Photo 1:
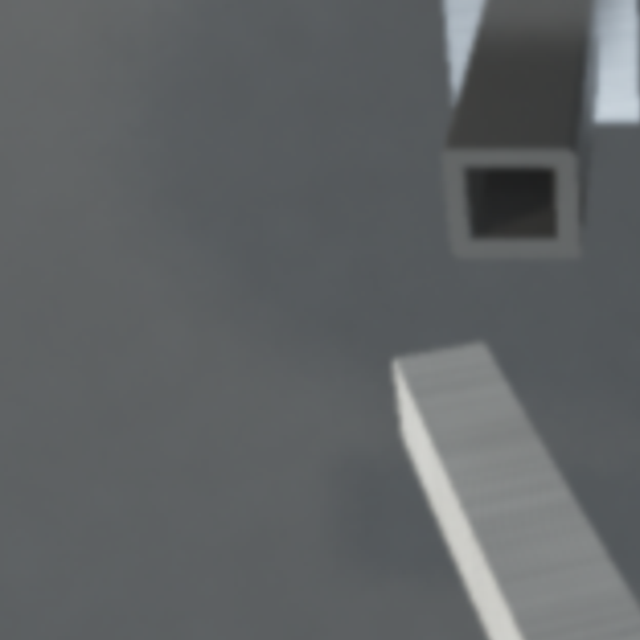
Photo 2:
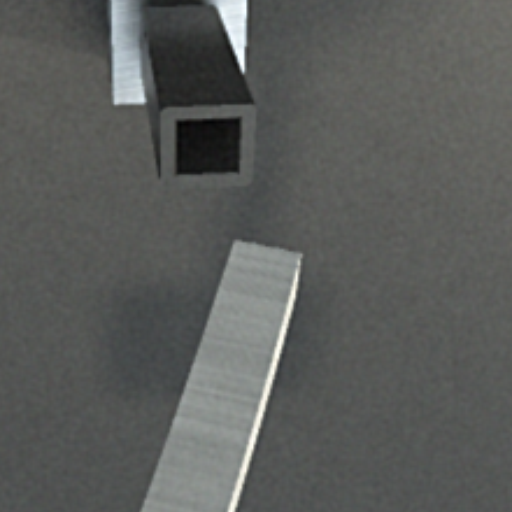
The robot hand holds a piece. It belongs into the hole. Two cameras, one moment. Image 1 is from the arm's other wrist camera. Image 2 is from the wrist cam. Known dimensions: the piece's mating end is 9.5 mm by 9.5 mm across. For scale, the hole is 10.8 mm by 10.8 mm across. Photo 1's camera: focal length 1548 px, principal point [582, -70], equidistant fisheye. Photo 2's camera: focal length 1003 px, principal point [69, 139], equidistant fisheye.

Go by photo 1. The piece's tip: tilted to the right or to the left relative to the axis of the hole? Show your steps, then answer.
Tip at [442, 387]
30 mm back along its center line: [518, 541]
If it were straight, that would be at [397, 602]
The difference has a component of 106.6 px to the right
At about 11.35 px/mm, that's 106.6 / 11.35 = 9.4 mm
Its tail end leans asin(9.4 / 30) = 18° that way, so its tip points to the left
=> Left
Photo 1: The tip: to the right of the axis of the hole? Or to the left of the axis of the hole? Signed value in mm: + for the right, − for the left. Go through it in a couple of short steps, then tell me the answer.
Tip at [442, 387], hole at [512, 205]
Gap along the axis ≈ 33.5 mm
Pushed straight in, it lands at [480, 206]
Its miss has a component of 31.0 px to the left
Scale that way ≈ 8.22 px/mm
Offset = 31.0 / 8.22 = 3.8 mm
=> -3.8
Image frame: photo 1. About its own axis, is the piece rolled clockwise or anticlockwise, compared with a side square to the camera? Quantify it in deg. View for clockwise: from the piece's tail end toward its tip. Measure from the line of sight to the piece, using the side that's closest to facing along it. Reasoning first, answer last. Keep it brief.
Across its tip, its midline runs from [402, 394] to [481, 380]
Square to the camera, that would run from [405, 404] to [478, 370]
So it's rolled about 17° clockwise
=> 17 degrees clockwise
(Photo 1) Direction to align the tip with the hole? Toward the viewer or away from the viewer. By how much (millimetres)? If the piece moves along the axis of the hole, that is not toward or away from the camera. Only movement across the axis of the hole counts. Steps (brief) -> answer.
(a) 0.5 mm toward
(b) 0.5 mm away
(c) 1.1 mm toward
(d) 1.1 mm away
Photo 1: tip at [442, 387], hole at [512, 205]
Photo 2: tip at [266, 266], hole at [207, 147]
Let g be the gap along the axis, d the offset away from photo 1's camera, and s the offset to the right in photo 1
s ≈ -3.8 mm
In photo 1 it looks 20.2 mm out along the axis: 0.58 g + 0.82 d + 0.01 s = 20.2
In photo 2 it looks 18.4 mm out along the axis: 0.53 g - 0.75 d - 0.39 s = 18.4
Solving: g = 33.4 mm, d = 1.1 mm
=> c
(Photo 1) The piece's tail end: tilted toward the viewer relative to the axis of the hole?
Yes
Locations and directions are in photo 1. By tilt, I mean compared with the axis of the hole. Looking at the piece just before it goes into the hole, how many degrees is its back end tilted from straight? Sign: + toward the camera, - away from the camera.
+17°
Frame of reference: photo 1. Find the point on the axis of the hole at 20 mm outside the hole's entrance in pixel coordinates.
[493, 307]
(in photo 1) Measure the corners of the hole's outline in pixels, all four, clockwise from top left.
[464, 168], [554, 168], [558, 241], [471, 240]
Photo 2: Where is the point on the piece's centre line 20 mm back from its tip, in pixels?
[232, 378]
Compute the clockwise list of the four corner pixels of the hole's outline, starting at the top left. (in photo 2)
[176, 121], [240, 118], [237, 173], [175, 176]
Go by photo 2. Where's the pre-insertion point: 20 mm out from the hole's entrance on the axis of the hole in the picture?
[225, 215]
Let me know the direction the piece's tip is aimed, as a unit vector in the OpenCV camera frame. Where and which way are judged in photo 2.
[0.34, -0.65, 0.68]
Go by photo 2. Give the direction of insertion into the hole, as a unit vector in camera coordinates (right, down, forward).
[-0.02, -0.51, 0.86]
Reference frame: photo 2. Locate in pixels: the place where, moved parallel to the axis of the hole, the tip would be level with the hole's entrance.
[230, 145]
